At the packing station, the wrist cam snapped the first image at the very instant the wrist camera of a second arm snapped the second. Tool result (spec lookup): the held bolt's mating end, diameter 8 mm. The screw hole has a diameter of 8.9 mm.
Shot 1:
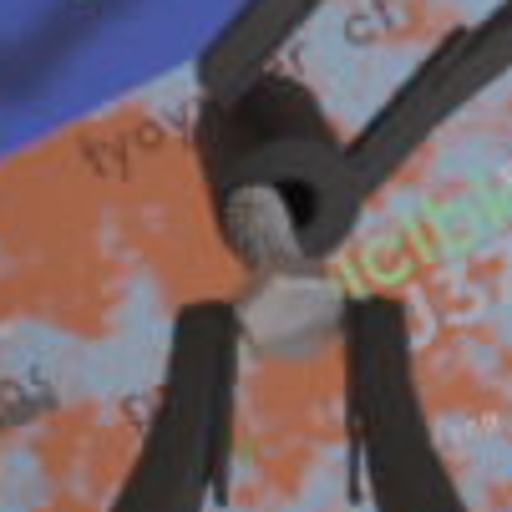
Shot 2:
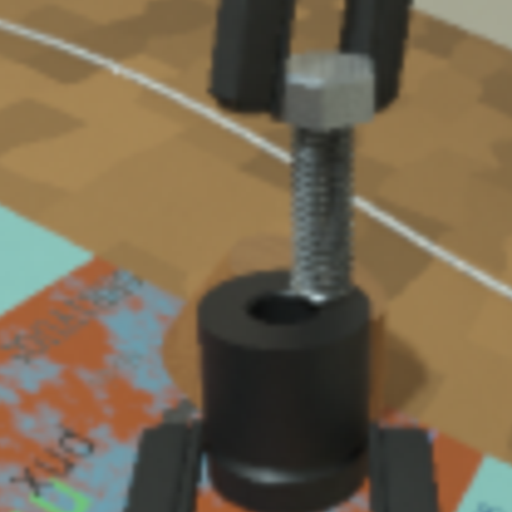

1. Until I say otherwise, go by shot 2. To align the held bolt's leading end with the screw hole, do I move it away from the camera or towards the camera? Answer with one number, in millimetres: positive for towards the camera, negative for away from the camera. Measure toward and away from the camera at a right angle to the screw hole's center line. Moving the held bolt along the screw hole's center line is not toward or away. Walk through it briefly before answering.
Shot 2: tip at (322, 286), screw hole at (283, 306)
Shot 1: tip at (253, 208), screw hole at (289, 207)
Let g be the gap along the axis, d the offset away from shot 2's camera, and s the offset to the right in shot 2
s ≈ 5.0 mm
In shot 2 it looks 2.4 mm out along the axis: 0.89 g + 0.46 d - 0.01 s = 2.4
In shot 1 it looks -4.8 mm across the axis (right is positive): -0.86 d - 0.5 s = -4.8
Solving: g = 1.4 mm, d = 2.7 mm
Answer: 2.7
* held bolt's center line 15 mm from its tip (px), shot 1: (272, 262)
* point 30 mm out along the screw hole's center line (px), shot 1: (335, 323)
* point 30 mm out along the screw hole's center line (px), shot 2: (279, 77)
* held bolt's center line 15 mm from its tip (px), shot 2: (322, 177)
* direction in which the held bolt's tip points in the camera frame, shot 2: [0.00, 0.90, 0.44]
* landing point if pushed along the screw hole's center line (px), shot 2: (322, 296)
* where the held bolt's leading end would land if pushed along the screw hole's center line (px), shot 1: (251, 203)
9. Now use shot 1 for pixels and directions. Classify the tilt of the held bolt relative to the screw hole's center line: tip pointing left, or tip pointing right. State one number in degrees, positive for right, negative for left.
0
